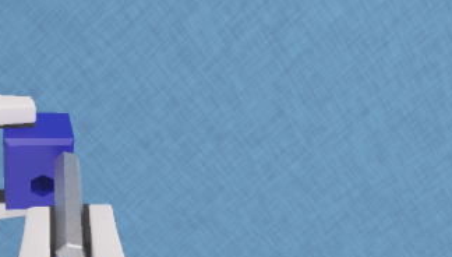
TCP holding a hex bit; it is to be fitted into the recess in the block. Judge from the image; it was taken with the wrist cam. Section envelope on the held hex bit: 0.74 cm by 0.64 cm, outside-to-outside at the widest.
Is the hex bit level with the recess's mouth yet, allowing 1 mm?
no

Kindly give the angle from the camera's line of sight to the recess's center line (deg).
36.1

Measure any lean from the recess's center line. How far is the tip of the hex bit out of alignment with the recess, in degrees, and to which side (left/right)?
5.2 degrees, right

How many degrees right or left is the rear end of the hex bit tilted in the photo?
5.2° left.

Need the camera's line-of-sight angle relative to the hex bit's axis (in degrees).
33.0

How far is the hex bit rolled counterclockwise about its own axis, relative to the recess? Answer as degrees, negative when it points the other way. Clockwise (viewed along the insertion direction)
18.6

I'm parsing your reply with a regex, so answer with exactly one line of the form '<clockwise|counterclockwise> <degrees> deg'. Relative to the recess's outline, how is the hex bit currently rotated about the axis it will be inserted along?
counterclockwise 18.6 deg

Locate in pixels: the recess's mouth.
[42, 186]

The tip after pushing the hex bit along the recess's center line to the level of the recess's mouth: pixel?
[65, 155]

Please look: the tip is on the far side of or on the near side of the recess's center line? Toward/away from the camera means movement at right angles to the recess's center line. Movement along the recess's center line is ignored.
near side

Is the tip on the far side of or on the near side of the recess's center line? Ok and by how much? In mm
9.4 mm to the near side

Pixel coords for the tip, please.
[67, 161]

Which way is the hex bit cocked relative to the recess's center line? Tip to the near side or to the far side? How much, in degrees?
1.2° to the far side
